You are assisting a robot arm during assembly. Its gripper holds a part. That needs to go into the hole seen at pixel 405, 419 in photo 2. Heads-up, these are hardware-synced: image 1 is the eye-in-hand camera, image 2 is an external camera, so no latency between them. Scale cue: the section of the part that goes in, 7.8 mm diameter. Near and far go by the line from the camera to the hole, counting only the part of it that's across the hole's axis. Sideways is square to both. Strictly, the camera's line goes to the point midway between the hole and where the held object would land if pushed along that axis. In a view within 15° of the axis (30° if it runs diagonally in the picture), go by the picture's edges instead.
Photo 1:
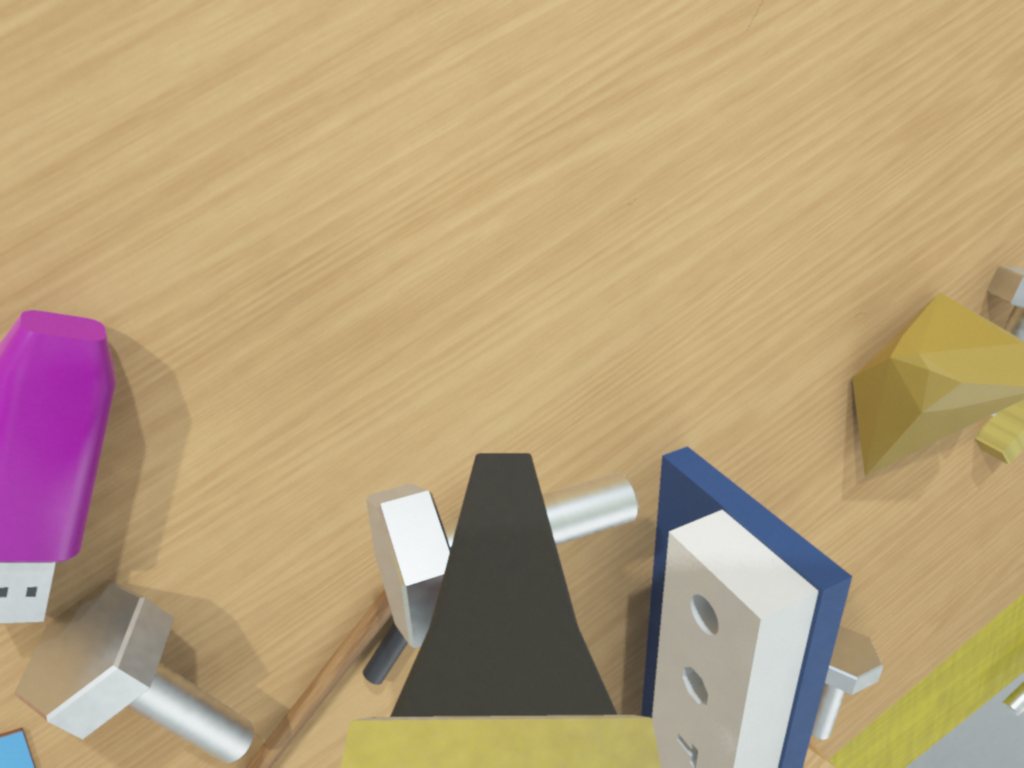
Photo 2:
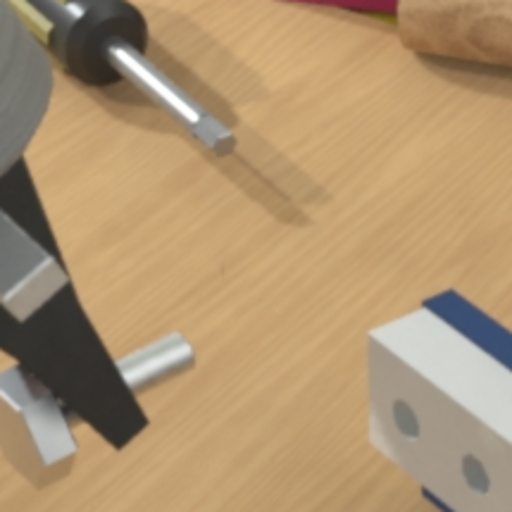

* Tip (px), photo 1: (627, 495)
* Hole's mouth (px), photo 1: (704, 614)
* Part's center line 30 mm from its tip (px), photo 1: (444, 551)
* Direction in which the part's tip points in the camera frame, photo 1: [0.92, -0.22, 0.32]
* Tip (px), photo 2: (185, 349)
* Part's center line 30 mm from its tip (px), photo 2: (51, 416)
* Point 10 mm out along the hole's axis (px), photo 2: (363, 439)
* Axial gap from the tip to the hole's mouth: 22 mm
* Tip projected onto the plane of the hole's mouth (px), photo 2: (280, 310)
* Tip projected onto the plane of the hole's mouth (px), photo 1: (737, 454)

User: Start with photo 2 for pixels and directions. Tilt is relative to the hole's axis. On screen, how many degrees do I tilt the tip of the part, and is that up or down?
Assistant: 3°, down

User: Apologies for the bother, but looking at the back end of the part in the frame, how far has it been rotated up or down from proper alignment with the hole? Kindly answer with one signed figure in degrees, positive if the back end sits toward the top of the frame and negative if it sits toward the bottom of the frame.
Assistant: -3°

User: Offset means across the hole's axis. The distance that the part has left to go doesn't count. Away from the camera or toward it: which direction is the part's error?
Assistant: Away from the camera.

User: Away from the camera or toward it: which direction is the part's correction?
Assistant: Toward the camera.

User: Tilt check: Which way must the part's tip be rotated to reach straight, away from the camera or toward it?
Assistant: The tip must be rotated 3° away from the camera.

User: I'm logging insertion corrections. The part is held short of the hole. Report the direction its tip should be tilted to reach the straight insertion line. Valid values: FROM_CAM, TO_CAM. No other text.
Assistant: FROM_CAM

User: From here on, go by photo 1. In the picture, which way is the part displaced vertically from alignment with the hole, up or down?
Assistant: Up
